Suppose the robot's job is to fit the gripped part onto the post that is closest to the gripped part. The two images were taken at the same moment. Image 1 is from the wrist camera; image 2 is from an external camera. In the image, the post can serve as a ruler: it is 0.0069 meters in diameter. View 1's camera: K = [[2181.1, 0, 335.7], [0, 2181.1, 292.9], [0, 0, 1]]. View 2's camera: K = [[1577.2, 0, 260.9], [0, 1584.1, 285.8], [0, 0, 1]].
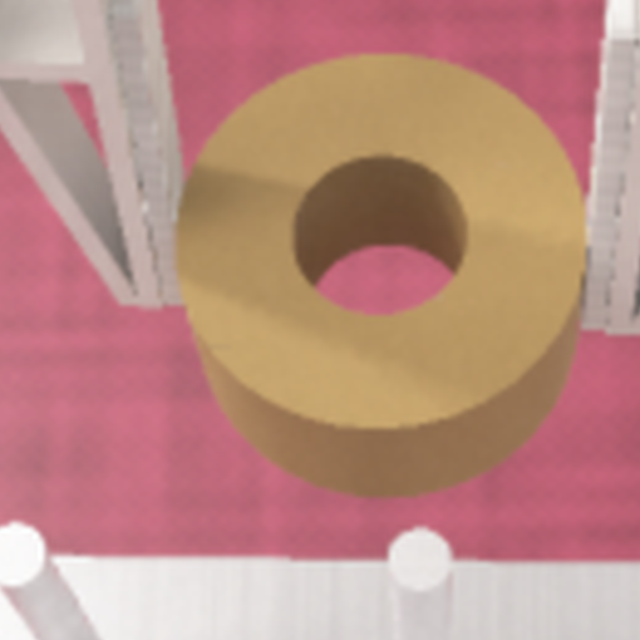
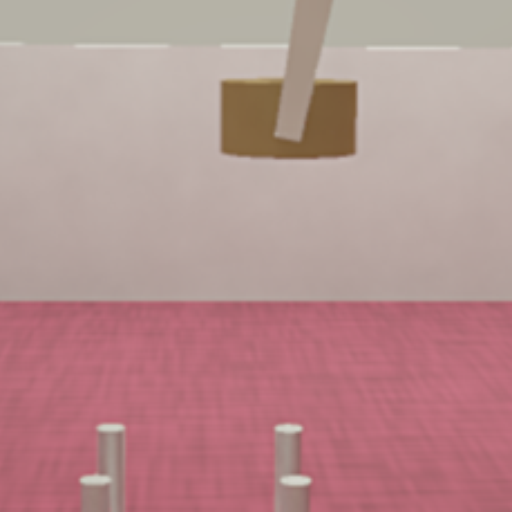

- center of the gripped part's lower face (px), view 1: [387, 318]
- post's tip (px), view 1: [419, 559]
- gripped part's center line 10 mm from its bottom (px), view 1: [382, 265]
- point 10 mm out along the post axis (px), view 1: [417, 532]
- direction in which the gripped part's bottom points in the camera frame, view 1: [0.06, 0.40, 0.91]
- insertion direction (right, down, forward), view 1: [0.06, 0.40, 0.91]
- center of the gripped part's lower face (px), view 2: [288, 153]
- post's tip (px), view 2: [295, 480]
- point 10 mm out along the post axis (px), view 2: [296, 437]
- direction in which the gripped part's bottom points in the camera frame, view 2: [-0.01, 0.99, 0.17]
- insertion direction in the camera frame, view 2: [-0.01, 0.99, 0.17]
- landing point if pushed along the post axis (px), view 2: [284, 479]
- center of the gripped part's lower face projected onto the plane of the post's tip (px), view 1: [411, 581]
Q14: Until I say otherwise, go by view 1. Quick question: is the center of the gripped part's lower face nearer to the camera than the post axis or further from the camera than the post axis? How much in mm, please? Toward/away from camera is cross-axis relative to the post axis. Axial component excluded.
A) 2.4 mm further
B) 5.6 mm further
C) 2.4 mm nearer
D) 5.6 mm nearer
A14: C
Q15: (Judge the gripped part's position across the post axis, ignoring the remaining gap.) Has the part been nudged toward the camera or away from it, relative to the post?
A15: Toward it
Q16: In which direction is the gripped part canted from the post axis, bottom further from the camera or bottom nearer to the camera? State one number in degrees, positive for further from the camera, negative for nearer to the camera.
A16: 0
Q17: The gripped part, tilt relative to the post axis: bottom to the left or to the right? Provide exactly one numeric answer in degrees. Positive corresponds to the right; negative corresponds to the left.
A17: 0
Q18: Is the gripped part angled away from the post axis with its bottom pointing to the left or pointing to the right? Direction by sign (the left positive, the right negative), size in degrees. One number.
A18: 0
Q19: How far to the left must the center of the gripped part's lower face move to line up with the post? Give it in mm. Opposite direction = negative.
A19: -1.1
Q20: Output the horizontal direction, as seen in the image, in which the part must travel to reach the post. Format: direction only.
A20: right
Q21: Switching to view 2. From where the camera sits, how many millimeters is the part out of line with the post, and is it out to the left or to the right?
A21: 2.5 mm, to the left
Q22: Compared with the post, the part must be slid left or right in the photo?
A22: Right
